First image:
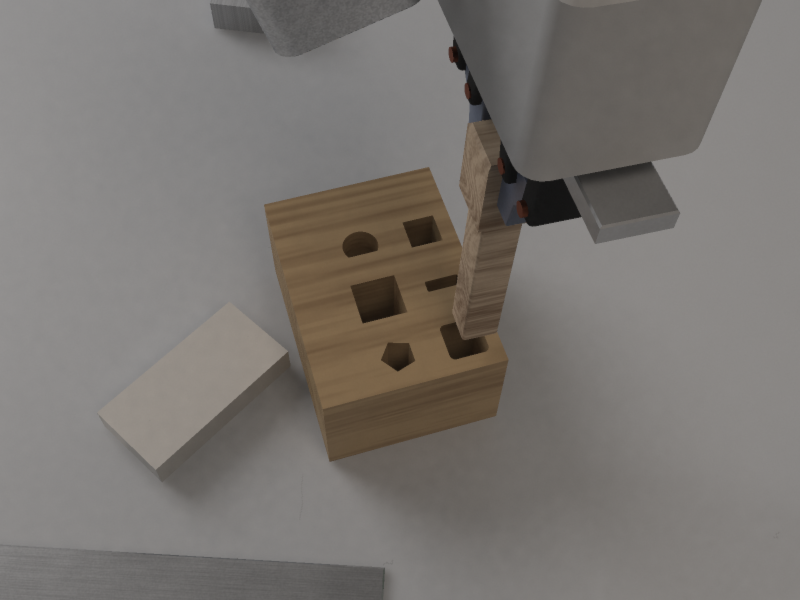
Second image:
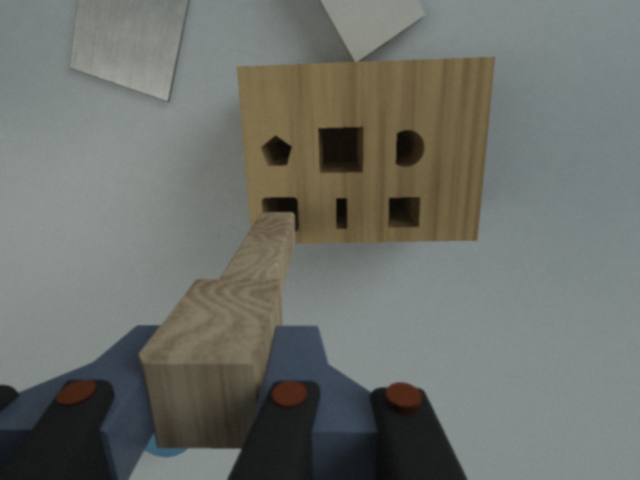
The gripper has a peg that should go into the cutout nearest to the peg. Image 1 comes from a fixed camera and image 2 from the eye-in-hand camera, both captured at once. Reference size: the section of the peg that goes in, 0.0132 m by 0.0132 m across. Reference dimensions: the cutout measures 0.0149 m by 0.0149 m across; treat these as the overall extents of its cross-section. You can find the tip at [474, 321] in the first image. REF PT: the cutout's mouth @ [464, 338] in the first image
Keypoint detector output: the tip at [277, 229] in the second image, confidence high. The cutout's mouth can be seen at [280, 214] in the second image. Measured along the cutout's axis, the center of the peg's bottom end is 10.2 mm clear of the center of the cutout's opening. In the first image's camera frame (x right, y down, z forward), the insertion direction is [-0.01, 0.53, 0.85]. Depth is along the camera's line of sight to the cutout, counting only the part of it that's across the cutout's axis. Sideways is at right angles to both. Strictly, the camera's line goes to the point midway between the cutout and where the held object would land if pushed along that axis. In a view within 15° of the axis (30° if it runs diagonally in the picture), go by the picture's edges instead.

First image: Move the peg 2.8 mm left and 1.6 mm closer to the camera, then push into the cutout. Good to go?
No. Swing the peg's tail end 2° closer to the camera, pivoting on its tip. Then make that move, and guide it straight in.
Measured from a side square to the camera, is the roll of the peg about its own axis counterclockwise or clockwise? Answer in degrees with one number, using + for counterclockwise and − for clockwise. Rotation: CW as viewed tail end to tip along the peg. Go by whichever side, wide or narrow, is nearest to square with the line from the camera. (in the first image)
27
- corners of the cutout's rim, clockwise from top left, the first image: [438, 326], [476, 316], [490, 350], [451, 360]
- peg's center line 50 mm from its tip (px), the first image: [491, 235]
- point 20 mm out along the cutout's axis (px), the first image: [468, 309]
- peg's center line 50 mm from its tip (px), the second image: [254, 285]
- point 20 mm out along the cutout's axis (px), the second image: [272, 227]
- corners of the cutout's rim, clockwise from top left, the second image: [261, 197], [297, 196], [299, 232], [263, 232]
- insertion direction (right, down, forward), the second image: [0.04, -0.29, 0.96]
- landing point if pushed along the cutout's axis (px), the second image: [281, 222]
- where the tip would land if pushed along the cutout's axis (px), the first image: [472, 335]
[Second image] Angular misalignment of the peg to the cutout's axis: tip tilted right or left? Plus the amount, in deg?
left, 2°
